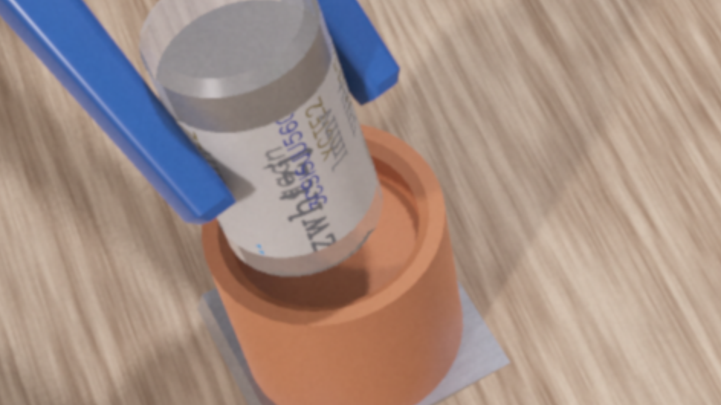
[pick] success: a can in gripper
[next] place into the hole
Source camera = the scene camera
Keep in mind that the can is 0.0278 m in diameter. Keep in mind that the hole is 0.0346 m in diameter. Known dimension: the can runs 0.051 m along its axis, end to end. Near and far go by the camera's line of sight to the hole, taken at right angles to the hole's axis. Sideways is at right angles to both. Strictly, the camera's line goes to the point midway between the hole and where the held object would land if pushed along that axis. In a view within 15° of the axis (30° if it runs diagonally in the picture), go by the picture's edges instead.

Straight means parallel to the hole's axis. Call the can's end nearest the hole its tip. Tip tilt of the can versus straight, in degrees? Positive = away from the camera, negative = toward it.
-5°
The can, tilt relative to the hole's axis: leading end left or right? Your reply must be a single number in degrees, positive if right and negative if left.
4
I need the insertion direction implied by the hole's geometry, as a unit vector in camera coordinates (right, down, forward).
[-0.03, 0.54, 0.84]
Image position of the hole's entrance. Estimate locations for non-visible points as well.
x=323, y=219
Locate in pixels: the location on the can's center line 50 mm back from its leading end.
x=228, y=25
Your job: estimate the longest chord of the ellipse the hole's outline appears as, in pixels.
191 px
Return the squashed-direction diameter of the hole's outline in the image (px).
155 px
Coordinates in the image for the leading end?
x=306, y=217
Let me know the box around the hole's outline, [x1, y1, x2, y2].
[228, 143, 417, 301]
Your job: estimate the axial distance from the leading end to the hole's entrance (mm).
11.7 mm
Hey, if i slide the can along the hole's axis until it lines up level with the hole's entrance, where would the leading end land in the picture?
x=317, y=251
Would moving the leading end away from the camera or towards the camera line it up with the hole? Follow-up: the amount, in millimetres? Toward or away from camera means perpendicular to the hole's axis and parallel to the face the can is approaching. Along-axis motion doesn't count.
away, 6.2 mm
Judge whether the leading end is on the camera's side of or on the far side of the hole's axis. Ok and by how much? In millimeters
camera's side, 6.2 mm
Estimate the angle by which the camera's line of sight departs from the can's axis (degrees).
39 deg
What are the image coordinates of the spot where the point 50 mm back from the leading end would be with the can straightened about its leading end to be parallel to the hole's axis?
x=254, y=41
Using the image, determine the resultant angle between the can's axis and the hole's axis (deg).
6 deg
